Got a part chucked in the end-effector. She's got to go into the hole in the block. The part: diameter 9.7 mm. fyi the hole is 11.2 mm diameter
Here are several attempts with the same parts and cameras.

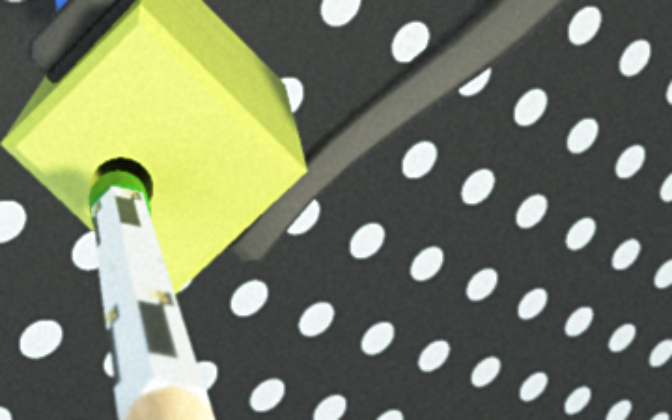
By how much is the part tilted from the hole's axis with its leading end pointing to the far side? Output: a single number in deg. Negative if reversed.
5
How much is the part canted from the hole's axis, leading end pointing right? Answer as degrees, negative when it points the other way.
-6
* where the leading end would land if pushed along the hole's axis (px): [122, 180]

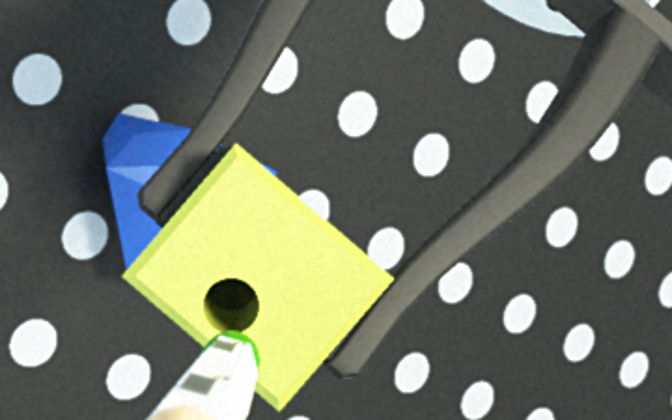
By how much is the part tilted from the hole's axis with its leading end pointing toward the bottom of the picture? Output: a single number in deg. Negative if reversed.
4
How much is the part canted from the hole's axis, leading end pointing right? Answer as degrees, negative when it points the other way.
2
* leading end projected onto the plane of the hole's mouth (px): [232, 329]
